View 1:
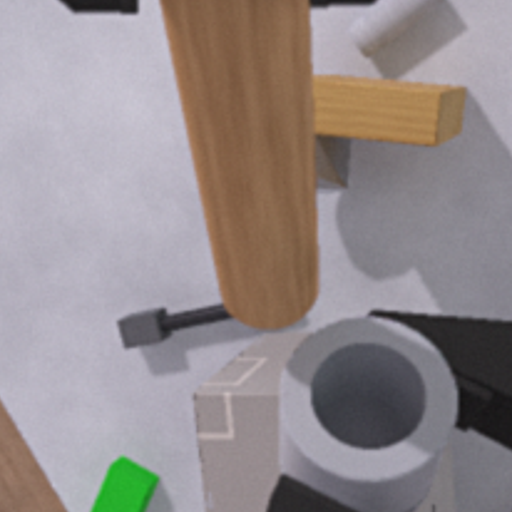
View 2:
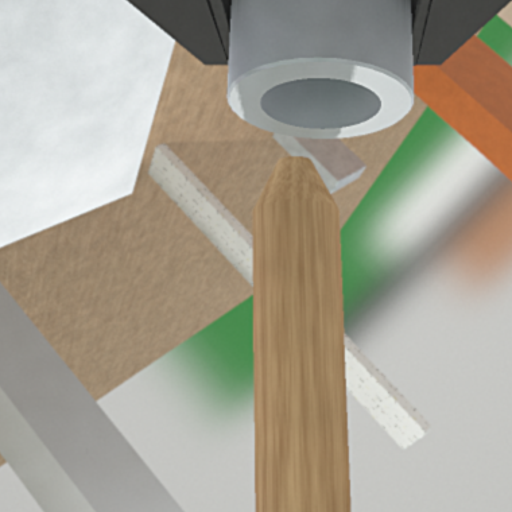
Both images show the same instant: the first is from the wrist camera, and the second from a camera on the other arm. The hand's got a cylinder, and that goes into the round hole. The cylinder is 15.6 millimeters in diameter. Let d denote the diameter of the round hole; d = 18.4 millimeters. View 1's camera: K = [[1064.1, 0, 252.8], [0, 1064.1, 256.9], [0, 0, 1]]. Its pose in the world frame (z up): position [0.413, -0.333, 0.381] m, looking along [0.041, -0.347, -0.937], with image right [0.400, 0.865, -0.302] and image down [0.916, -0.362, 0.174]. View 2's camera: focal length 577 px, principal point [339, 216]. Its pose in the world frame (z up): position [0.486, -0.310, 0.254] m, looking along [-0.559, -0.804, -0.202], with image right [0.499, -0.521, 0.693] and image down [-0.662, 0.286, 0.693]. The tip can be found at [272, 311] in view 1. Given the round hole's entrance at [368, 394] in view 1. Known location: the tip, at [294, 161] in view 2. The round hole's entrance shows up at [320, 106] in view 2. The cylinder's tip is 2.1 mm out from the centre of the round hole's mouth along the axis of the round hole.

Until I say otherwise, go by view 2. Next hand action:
Tilt the cylinder's rear end 2° left, pivoting on its tip. Move the cylinder 4.2 mm right and 19.9 mm toward the camera. Then guide it straight in.
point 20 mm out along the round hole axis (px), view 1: [378, 337]
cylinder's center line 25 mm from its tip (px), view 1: [263, 232]
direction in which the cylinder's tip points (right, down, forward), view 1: [0.07, 0.50, 0.87]
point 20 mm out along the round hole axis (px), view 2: [319, 235]
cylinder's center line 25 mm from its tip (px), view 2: [298, 297]
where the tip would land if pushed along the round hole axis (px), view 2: [294, 150]
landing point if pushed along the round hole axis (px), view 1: [273, 317]
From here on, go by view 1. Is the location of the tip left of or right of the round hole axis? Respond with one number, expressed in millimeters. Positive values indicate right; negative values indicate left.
-16.2
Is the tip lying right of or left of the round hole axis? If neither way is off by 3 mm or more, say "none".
left
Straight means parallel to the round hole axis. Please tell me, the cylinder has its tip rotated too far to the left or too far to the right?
Too far to the right.
